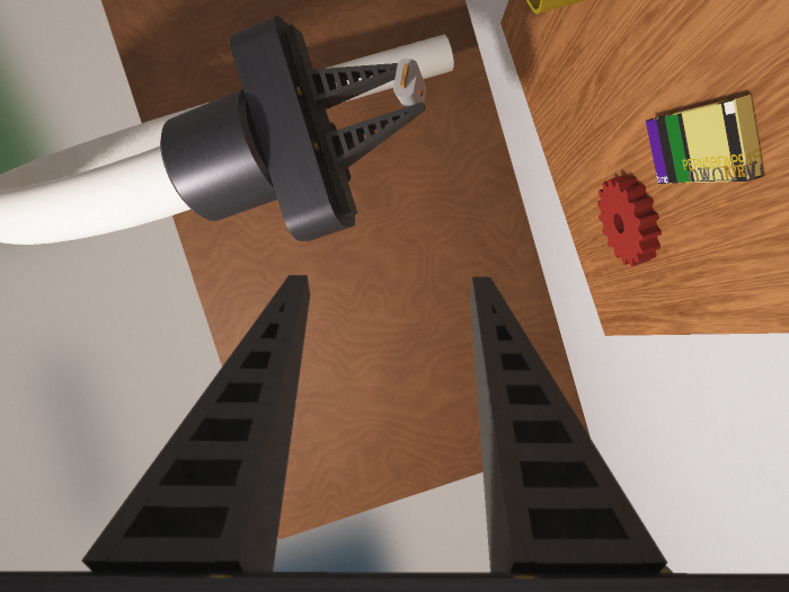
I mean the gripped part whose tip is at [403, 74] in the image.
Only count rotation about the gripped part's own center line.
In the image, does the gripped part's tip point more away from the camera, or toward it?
Toward
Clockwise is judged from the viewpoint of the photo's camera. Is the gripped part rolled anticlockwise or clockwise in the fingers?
Clockwise
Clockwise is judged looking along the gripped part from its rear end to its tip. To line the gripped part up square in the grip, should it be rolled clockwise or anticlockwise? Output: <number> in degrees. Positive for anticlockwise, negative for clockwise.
-28.5
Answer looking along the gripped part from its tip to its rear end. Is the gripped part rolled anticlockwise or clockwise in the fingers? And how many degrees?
28.5 deg clockwise
